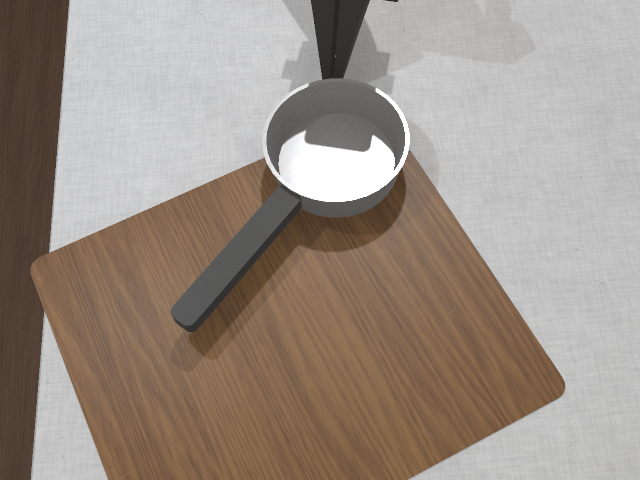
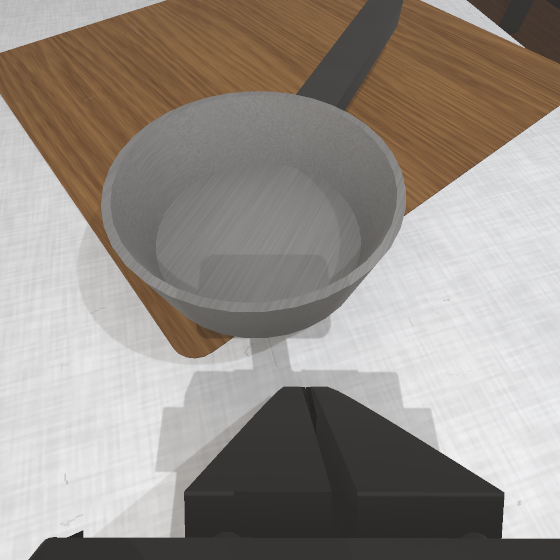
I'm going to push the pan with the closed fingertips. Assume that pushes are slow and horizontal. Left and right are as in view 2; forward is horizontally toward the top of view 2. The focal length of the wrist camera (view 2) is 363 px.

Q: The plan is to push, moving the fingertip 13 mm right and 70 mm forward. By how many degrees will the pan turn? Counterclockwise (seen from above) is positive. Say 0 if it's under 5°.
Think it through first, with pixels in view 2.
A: The push goes from [305, 403] to [327, 251].
In view 2, it goes mostly up.
The center of mass is at [270, 199]. Projected to the push's height, it's at [270, 214].
The push's line passes right of the center of mass.
Pushing up, right of the center of mass, turns it counterclockwise.
Answer: 16
